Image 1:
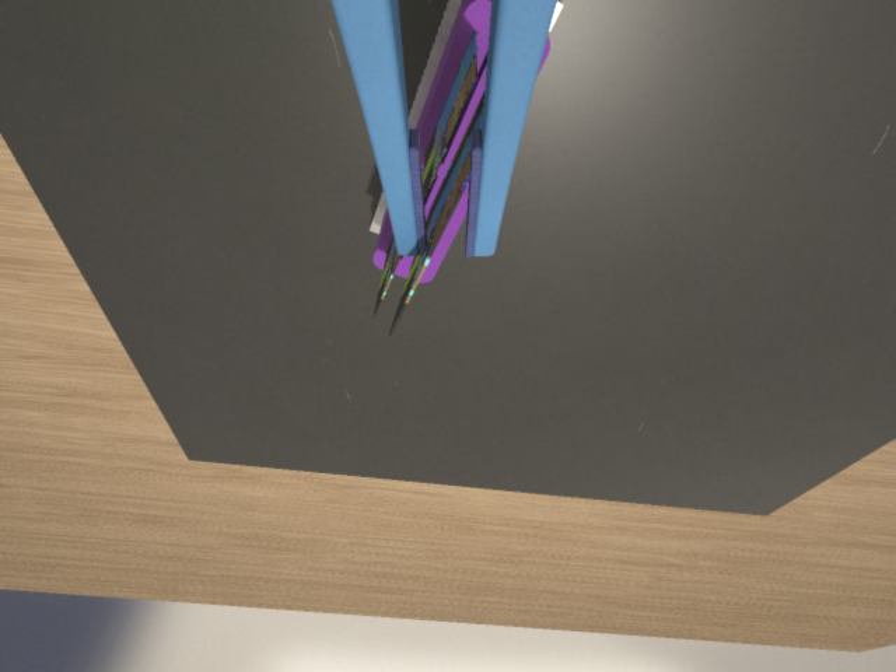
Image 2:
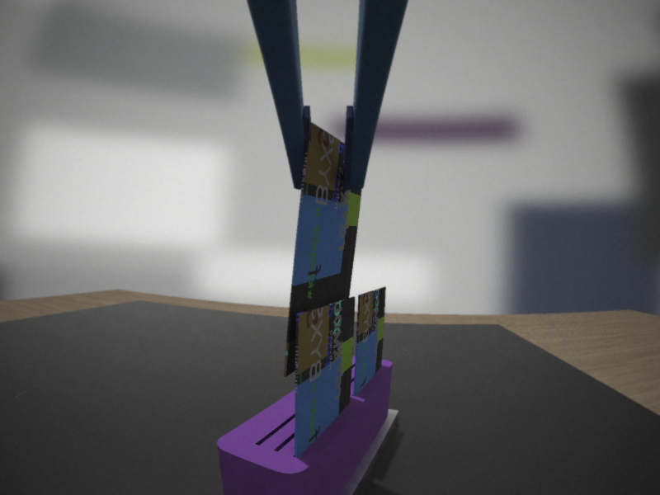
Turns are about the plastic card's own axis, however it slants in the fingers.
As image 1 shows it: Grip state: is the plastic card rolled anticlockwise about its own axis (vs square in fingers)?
No

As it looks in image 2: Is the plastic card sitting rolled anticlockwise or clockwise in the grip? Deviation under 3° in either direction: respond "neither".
Clockwise

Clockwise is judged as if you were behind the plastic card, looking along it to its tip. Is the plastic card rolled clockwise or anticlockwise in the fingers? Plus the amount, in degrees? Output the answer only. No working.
24° clockwise
